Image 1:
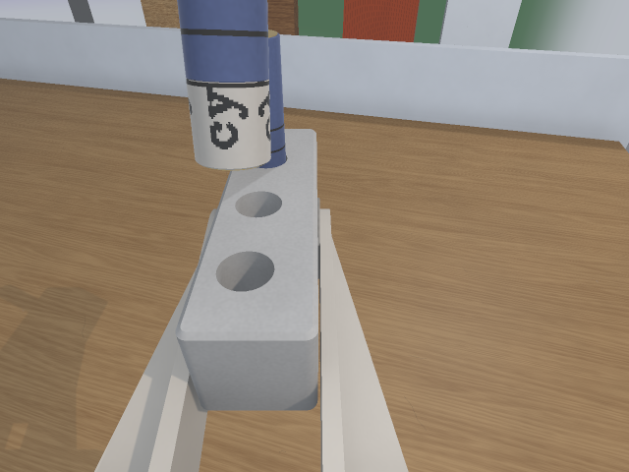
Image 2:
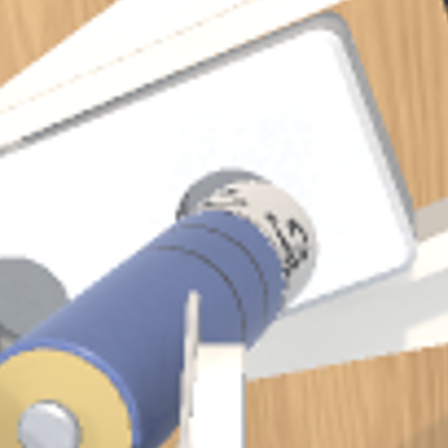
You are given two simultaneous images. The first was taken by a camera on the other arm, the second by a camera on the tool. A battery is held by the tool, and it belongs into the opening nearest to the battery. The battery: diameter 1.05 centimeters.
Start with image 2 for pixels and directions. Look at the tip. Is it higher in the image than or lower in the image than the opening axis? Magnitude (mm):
3.7 mm higher
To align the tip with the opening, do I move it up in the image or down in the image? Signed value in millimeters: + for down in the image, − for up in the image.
3.7
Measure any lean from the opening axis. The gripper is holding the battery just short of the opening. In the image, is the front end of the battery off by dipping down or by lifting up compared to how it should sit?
up
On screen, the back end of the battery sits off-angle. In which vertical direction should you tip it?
Up
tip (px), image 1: (233, 160)
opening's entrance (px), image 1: (245, 270)
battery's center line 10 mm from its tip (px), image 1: (228, 85)
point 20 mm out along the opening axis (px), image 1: (231, 180)
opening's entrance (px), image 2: (233, 228)
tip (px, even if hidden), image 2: (255, 245)
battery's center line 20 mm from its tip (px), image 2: (179, 314)
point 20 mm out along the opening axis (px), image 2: (214, 273)
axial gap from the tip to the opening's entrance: 26.2 mm
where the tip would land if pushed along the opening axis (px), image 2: (274, 190)
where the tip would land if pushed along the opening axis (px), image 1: (252, 289)
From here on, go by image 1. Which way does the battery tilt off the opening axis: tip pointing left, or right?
left
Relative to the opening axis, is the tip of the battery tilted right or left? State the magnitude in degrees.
4 degrees left
